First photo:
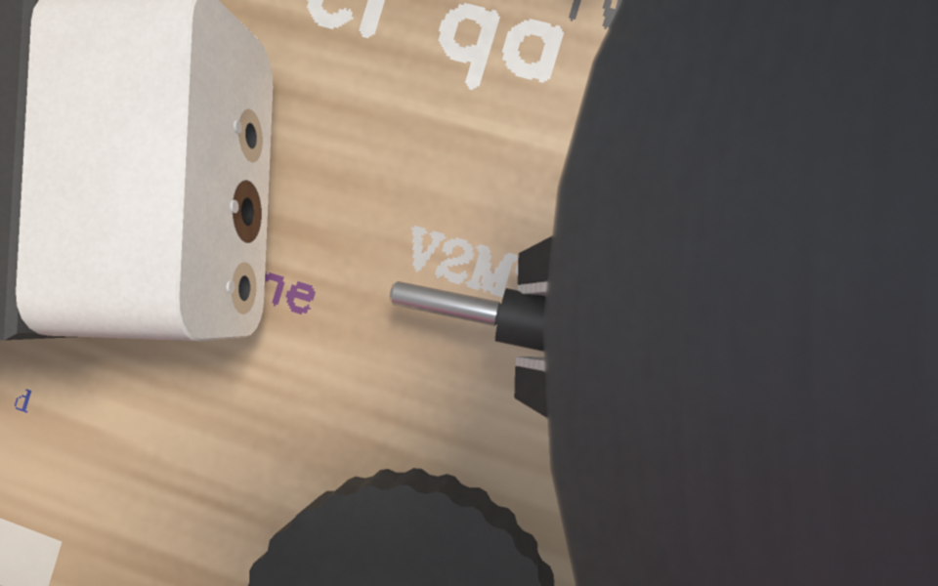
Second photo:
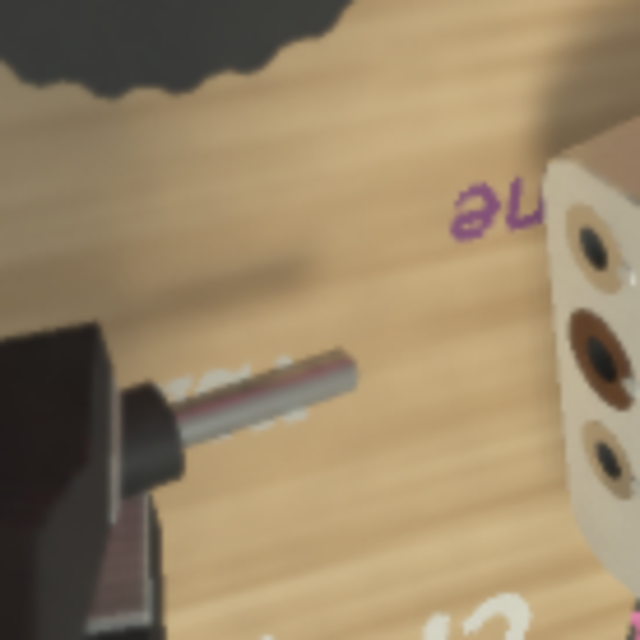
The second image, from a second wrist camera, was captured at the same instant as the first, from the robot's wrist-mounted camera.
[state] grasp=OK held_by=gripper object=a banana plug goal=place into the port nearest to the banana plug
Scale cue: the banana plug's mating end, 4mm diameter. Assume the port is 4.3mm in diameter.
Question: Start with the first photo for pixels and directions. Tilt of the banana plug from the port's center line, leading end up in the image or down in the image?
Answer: Up

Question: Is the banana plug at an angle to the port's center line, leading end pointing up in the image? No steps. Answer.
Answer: Yes

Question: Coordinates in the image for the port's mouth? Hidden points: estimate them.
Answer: x=244, y=288

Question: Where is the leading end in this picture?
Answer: x=392, y=292

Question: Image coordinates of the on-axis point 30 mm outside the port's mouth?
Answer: x=421, y=293

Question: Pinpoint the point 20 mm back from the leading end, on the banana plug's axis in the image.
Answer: x=513, y=317

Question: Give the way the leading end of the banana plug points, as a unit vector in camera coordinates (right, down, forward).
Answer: [-0.97, -0.20, 0.12]

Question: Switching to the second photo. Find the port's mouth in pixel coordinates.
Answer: x=594, y=248

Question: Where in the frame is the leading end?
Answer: x=350, y=368

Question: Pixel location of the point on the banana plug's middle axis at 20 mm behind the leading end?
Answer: x=141, y=438

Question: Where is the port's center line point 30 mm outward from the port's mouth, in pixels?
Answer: x=302, y=392

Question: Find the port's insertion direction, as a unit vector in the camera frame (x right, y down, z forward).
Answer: [0.88, -0.43, 0.19]

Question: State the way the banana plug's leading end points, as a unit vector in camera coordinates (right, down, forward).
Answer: [0.90, -0.31, 0.30]

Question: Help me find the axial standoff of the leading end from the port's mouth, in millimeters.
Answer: 25.2 mm

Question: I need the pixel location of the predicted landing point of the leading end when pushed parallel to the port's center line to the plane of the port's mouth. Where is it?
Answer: x=593, y=248

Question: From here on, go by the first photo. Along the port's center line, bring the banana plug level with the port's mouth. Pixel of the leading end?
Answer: x=244, y=288
